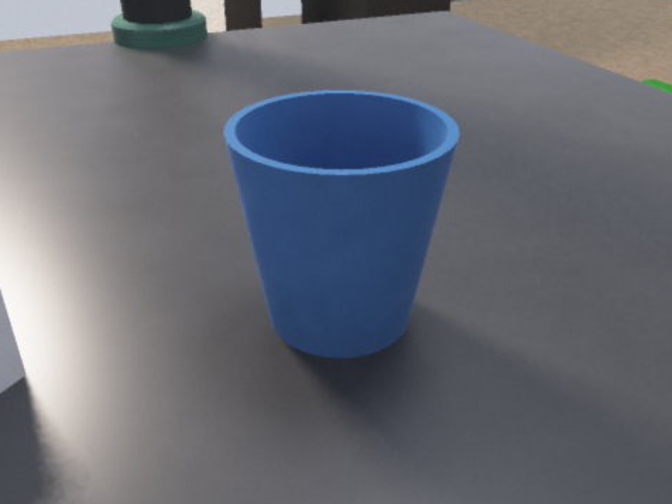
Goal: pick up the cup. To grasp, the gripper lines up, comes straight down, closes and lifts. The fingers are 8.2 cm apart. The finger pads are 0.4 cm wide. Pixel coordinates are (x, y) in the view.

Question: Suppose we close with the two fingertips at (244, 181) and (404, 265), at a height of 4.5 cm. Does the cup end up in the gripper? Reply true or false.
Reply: true
